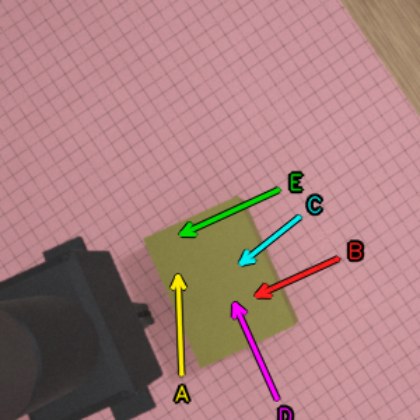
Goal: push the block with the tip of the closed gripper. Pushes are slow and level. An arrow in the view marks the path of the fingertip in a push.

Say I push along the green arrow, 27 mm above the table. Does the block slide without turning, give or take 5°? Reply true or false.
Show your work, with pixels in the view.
The push goes from (278, 190) to (182, 233).
In the view, it goes mostly left.
The center of mass is at (223, 280).
The push's line passes above the center of mass.
Pushing left, above the center of mass, turns it counterclockwise.
Answer: false
